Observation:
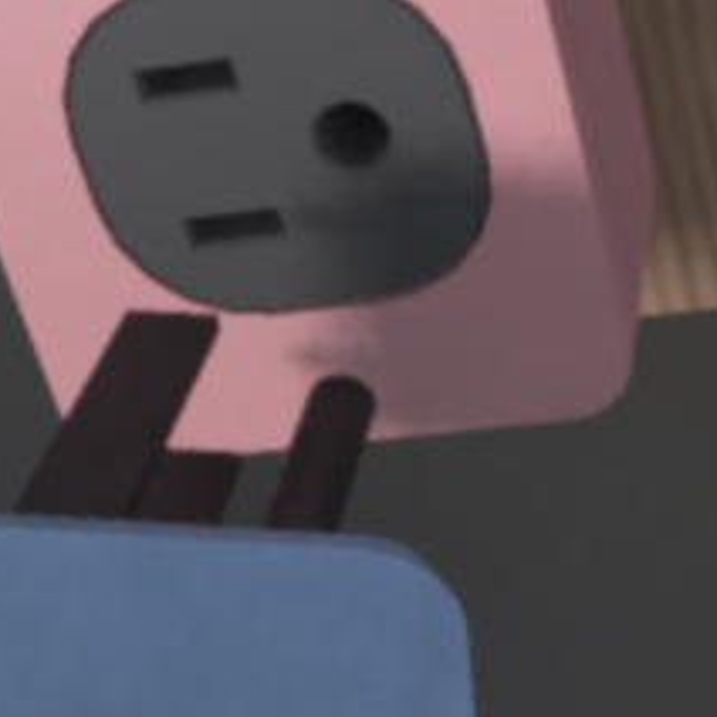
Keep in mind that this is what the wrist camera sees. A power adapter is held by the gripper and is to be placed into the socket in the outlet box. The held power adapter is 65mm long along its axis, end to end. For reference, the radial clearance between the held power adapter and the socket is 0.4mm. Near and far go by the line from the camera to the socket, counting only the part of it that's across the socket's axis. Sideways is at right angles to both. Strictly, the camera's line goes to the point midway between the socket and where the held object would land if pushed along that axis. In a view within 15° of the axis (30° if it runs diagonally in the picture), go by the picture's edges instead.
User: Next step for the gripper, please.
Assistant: Swing the power adapter's tail end 3 degrees left and 4 degrees to the near side, pivoting on its tip. Roll it 11 degrees counterclockwise, as seen from its tail end. Move the power adapter 7.1 mm left and 10.3 mm to the near side. Then guide it straight in.
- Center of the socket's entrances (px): (276, 148)
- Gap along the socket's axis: 9.7 mm
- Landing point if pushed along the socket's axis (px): (308, 291)
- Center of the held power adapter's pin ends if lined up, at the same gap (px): (224, 234)
